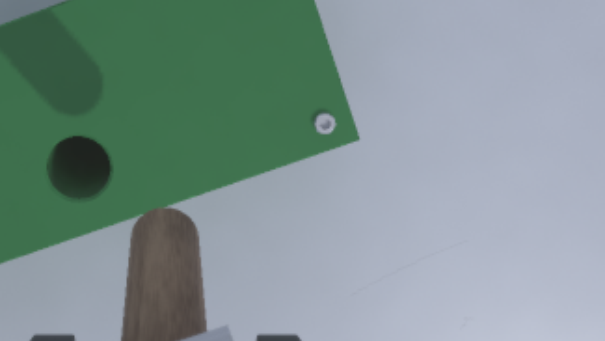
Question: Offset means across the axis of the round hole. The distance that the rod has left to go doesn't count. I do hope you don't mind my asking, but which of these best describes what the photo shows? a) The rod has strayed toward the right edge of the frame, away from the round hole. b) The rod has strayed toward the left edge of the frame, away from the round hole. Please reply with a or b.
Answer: a
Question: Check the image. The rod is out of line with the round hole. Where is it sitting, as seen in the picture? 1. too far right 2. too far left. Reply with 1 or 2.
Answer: 1
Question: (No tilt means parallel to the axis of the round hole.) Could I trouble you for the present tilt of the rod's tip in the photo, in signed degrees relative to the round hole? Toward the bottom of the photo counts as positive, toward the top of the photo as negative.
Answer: -4.4°
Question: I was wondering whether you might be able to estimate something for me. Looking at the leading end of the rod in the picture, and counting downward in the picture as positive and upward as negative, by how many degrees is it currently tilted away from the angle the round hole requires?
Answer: -4.4°
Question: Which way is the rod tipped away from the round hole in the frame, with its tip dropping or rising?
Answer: rising
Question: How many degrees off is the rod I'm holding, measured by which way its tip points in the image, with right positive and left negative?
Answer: -1.6°
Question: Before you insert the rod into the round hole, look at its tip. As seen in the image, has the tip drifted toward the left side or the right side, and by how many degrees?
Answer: The left side, 1.6 degrees
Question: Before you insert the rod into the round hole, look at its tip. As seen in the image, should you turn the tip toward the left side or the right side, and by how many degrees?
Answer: The right side, 1.6 degrees
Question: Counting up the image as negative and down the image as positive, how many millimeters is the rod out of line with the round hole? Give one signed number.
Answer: +6.3 mm
